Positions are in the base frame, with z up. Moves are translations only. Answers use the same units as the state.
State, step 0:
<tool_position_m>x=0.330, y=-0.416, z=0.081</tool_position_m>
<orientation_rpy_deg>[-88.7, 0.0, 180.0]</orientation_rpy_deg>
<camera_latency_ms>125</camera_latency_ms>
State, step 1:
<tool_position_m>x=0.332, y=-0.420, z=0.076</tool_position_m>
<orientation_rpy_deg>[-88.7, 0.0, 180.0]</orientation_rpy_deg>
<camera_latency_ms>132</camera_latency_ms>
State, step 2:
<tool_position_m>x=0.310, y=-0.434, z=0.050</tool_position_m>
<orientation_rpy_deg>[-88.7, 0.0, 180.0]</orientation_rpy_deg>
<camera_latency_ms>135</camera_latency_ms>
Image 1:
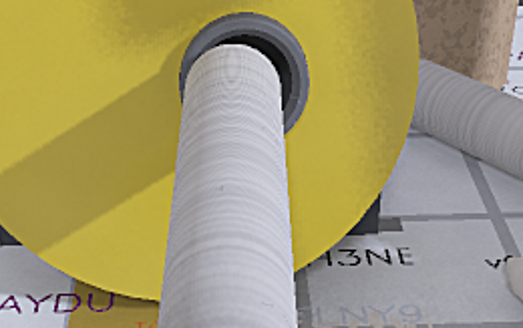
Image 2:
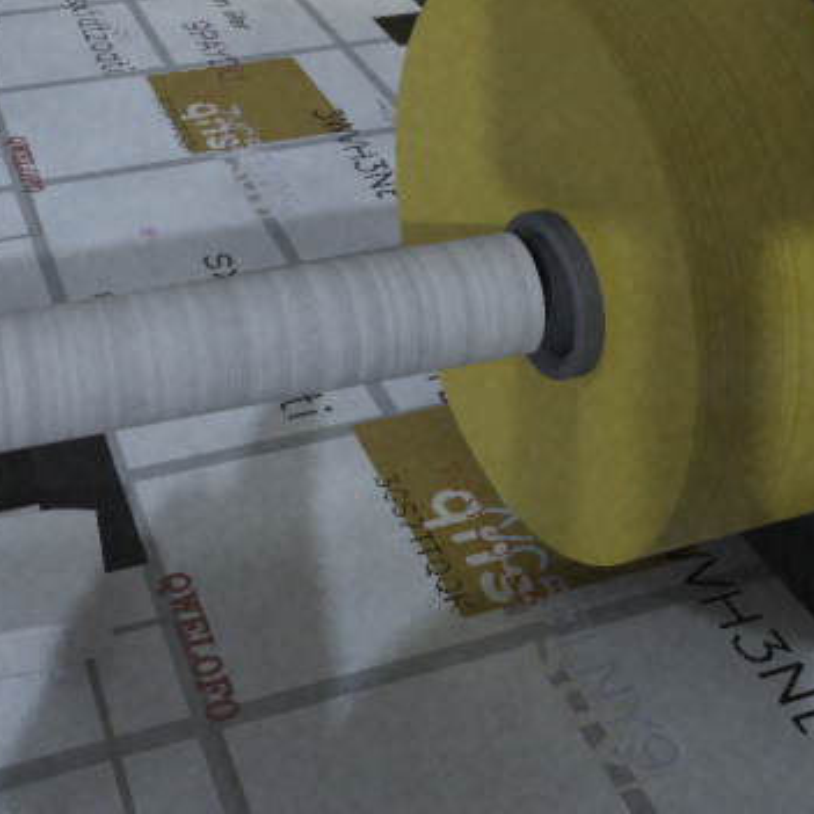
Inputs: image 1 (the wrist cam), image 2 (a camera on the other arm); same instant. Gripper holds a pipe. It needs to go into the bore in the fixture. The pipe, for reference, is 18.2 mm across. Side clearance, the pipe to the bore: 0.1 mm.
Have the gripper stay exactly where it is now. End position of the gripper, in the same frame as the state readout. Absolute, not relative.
x=0.310, y=-0.434, z=0.050

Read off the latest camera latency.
135 ms
